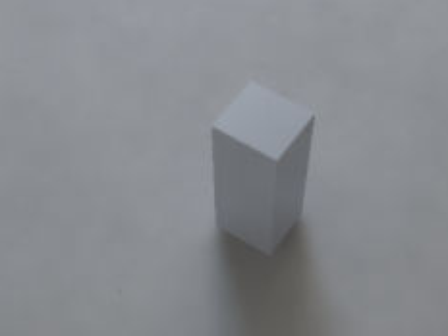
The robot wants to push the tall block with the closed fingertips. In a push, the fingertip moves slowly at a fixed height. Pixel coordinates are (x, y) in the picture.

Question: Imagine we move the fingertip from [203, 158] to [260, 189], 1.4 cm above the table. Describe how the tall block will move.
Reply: It slides, and turns clockwise by about 40° (seen from above).
